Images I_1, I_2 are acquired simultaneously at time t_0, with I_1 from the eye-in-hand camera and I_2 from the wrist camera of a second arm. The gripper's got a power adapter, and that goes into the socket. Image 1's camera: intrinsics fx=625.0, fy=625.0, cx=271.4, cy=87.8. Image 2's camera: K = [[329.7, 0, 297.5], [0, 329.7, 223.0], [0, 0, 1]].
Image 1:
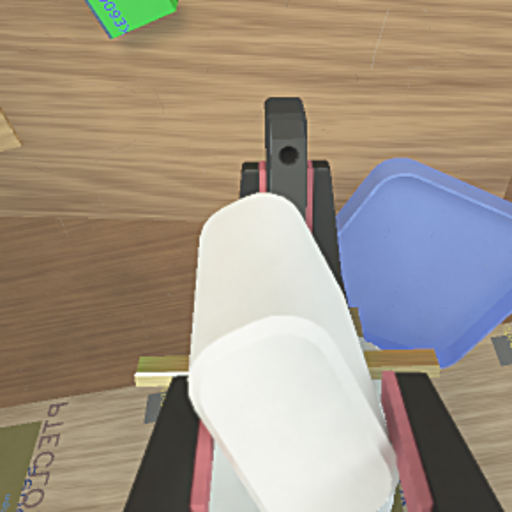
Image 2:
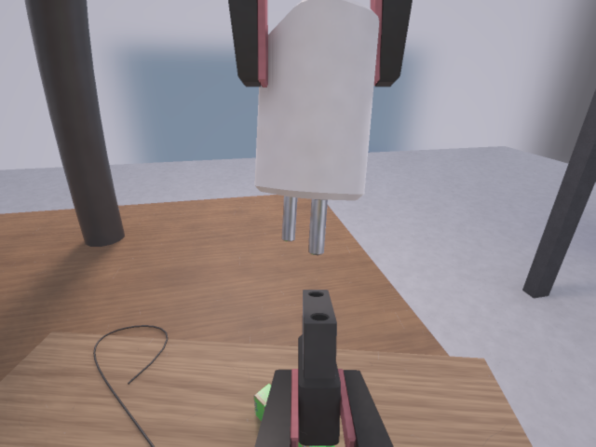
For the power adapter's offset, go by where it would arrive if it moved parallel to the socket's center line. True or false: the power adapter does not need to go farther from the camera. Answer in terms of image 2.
False
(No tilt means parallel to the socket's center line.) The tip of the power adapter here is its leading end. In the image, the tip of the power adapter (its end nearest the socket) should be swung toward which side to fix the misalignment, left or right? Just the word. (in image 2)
right
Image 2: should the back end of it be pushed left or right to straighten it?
left
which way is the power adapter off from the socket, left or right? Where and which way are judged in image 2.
left
